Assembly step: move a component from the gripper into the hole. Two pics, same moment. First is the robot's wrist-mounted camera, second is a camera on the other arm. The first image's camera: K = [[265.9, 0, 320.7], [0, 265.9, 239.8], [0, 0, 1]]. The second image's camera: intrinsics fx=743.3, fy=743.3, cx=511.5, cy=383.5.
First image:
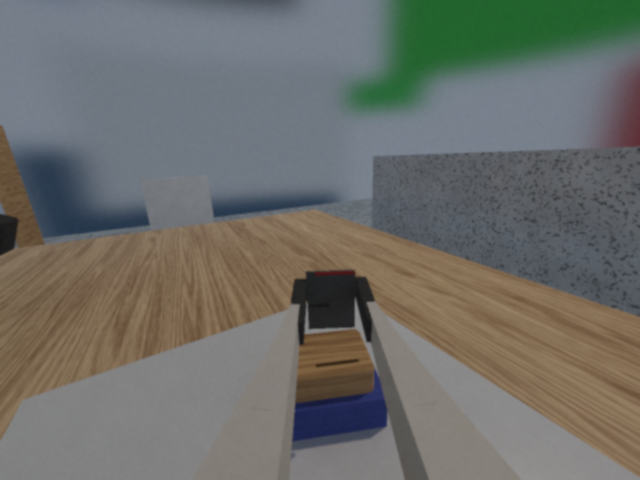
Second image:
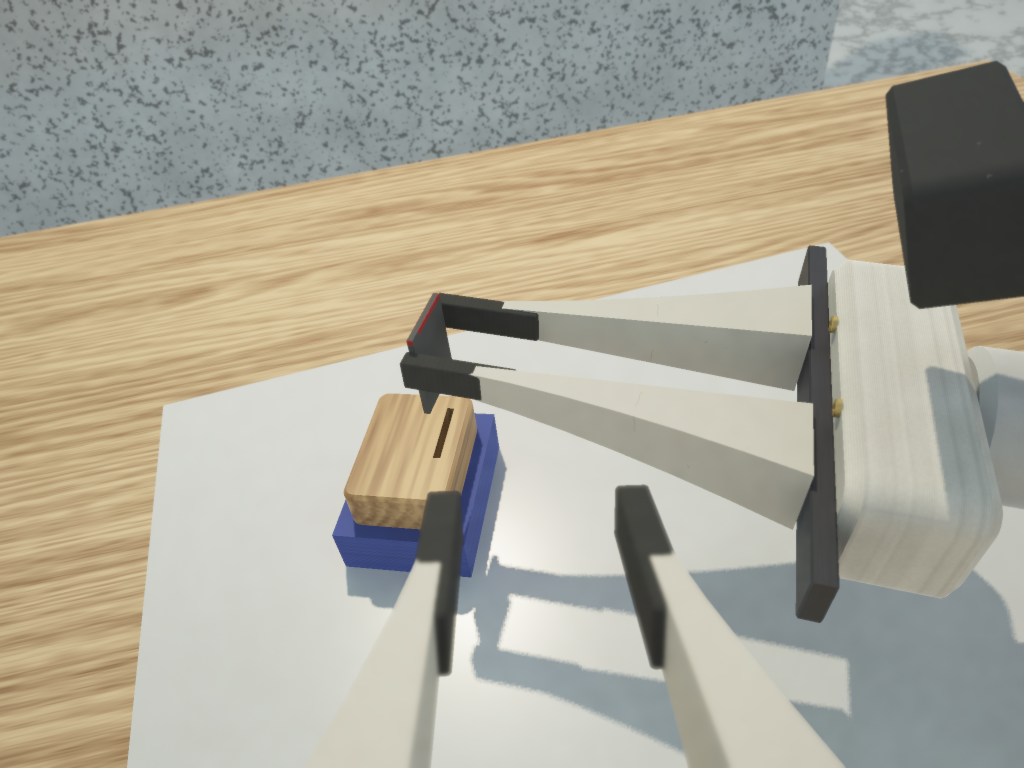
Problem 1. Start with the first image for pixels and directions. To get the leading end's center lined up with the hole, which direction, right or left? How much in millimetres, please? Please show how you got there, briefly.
Leading end at (331, 327), hole at (337, 363)
Gap along the axis ≈ 25.9 mm
Pushed straight in, it lands at (332, 367)
Its miss has a component of 4.9 px left
Scale that way ≈ 1.8 px/mm
Offset = 4.9 / 1.8 = 2.7 mm
Final answer: 2.7 mm right
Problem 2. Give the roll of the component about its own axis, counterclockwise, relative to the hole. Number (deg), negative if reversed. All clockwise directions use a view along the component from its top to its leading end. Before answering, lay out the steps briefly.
Across its leading end, its midline runs from (308, 328) to (354, 326)
Matched to the hole, that would run from (308, 330) to (354, 325)
So it's rolled about 7° clockwise
Final answer: -7
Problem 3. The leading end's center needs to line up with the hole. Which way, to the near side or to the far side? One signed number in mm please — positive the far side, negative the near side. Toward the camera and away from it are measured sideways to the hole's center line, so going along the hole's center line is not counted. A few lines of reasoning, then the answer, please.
The first image: leading end at (331, 327), hole at (337, 363)
The second image: leading end at (439, 389), hole at (443, 432)
Let g be the gap along the axis, d the offset away from the first image's camera, and s the offset to the right in the first image
s ≈ -2.7 mm
In the first image it looks 16.8 mm out along the axis: 0.74 g + 0.67 d + 0.01 s = 16.8
In the second image it looks 1.7 mm across the axis (right is positive): -0.85 d + 0.52 s = 1.7
Solving: g = 26.0 mm, d = -3.7 mm
Final answer: +3.7
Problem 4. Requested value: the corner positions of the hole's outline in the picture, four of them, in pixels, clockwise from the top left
(315, 363), (358, 358), (359, 362), (316, 367)
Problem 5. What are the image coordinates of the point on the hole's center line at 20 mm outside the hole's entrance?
(337, 332)
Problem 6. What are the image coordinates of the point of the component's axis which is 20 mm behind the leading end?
(330, 293)
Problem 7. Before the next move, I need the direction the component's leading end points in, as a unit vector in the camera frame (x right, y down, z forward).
[0.03, 0.95, 0.30]
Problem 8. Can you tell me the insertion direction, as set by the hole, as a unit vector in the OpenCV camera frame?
[0.03, 0.95, 0.30]
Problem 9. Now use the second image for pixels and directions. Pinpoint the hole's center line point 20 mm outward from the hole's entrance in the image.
(435, 394)
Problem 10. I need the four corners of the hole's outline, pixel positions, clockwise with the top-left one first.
(447, 408), (454, 408), (440, 458), (432, 457)
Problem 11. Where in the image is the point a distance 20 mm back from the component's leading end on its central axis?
(429, 344)
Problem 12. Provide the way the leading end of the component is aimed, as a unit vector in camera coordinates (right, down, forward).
[0.09, 0.71, 0.69]
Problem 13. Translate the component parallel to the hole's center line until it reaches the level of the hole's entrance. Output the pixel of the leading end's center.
(450, 439)
